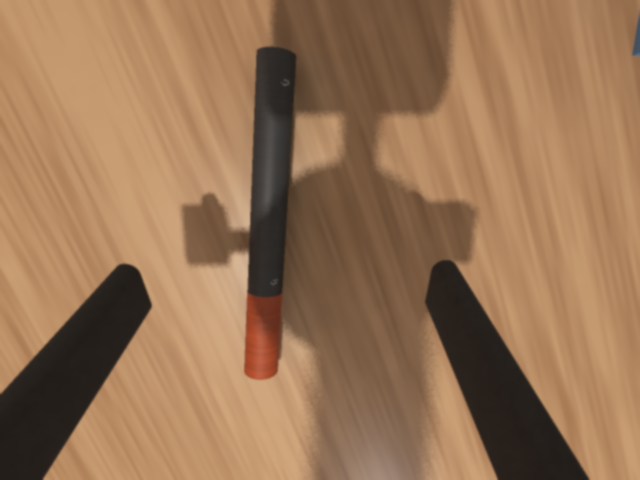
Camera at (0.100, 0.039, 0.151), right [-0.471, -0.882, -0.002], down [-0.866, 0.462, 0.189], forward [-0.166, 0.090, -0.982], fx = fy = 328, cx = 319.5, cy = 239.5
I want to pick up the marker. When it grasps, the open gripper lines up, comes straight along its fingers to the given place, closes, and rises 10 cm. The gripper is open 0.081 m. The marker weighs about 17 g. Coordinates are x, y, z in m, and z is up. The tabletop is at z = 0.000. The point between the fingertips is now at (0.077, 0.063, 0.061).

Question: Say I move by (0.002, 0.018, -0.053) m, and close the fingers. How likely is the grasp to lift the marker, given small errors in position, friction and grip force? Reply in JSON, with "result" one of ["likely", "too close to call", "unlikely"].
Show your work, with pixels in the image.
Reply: Open fingertips: (173, 263) and (351, 260)
Their height above the table: 0.007 m
Way in: clear.
The fingers overlap it by 0.012 m from their tips.
Width at the pads: 0.016 m
Once gripped, the pads press on it about 10° from head-on.
Weight: about 17 g
Center of mass: (268, 227)
The pads can hold that.
Answer: {"result": "likely"}
